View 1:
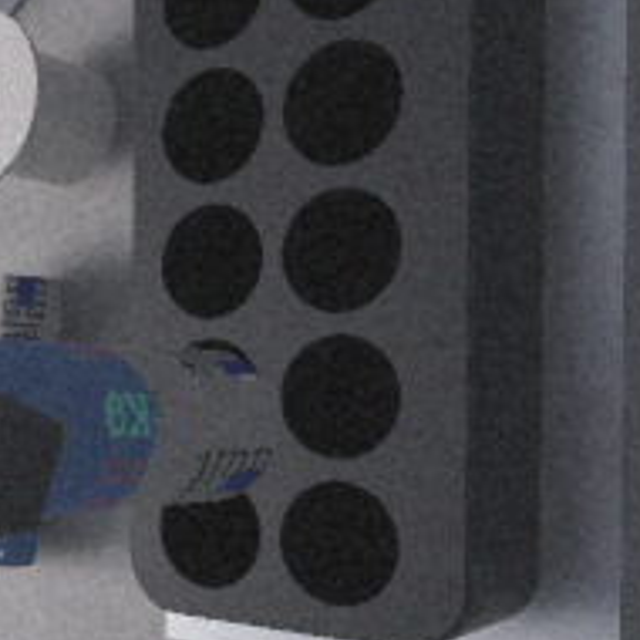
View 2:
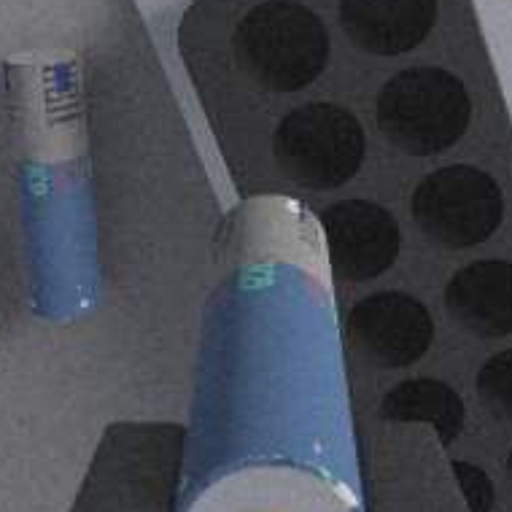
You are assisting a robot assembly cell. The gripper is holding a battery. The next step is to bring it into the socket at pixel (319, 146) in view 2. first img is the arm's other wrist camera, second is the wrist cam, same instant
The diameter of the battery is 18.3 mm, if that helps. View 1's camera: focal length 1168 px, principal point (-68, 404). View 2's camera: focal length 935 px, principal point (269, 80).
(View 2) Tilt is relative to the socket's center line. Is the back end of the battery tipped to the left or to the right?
right

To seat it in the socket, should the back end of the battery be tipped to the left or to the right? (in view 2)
left

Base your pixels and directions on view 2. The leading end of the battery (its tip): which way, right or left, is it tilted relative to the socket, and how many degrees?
Left, 2°

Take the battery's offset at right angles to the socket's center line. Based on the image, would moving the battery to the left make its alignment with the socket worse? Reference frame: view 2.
Yes
